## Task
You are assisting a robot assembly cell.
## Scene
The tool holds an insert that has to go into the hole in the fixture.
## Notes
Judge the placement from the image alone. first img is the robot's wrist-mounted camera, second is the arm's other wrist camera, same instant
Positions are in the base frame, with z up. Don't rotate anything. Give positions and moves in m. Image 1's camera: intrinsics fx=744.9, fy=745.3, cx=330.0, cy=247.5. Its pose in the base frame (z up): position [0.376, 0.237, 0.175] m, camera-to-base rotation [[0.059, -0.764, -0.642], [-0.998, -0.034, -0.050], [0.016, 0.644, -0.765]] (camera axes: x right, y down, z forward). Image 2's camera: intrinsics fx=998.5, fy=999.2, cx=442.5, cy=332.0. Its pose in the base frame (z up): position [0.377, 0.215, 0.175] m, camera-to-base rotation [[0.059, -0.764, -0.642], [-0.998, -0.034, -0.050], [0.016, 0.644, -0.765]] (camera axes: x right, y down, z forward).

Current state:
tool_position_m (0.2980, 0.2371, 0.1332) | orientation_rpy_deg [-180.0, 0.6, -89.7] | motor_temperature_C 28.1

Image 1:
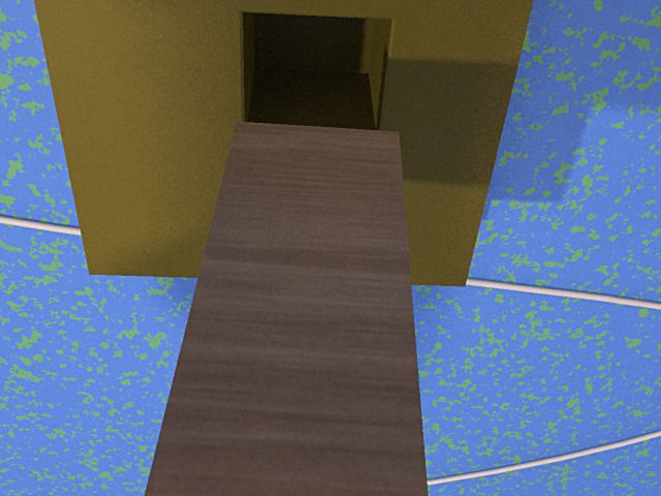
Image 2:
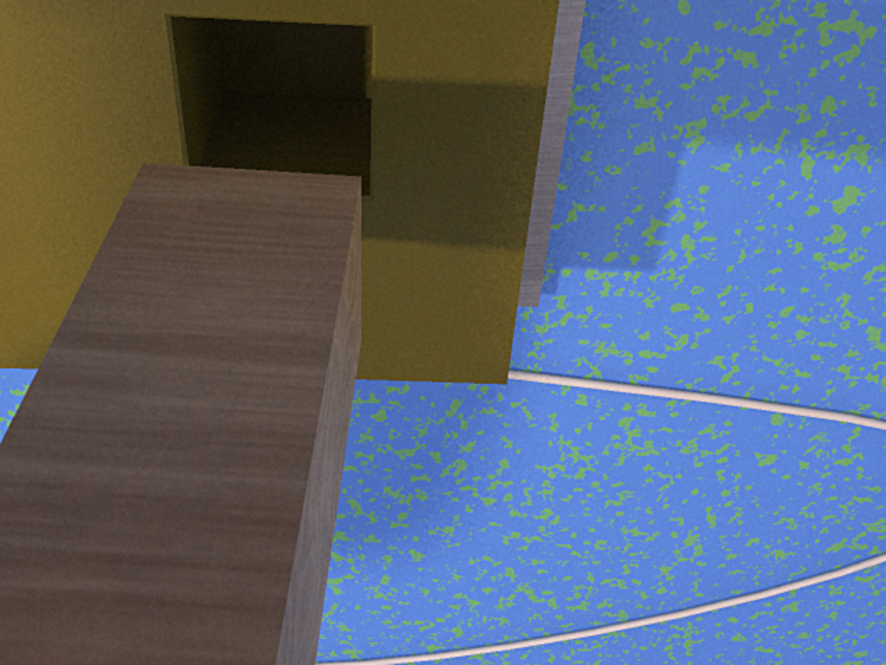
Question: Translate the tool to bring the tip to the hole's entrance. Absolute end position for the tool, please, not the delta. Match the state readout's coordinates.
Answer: (0.3052, 0.2375, 0.1059)
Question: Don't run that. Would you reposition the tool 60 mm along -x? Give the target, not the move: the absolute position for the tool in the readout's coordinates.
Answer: (0.2380, 0.2371, 0.1332)
